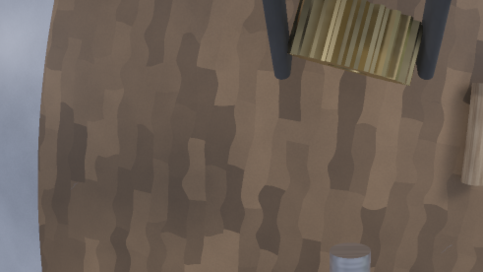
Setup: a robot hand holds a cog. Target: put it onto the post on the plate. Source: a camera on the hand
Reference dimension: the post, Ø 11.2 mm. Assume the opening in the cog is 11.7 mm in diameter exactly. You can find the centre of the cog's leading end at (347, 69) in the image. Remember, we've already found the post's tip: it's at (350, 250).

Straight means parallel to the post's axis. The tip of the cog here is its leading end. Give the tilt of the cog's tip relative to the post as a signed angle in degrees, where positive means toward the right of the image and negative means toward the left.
-15°

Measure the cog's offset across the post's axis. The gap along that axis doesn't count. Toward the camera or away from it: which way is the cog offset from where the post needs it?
Away

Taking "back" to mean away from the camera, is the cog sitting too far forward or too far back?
too far back

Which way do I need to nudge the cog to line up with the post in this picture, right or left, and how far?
Right, 0.8 mm

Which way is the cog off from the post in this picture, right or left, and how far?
Left, 0.8 mm
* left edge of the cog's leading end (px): (292, 55)
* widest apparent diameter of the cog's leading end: 115 px
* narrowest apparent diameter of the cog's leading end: 4 px
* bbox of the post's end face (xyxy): [329, 242, 370, 258]
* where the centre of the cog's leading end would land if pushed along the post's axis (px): (347, 234)
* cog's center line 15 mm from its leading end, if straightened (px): (347, 16)
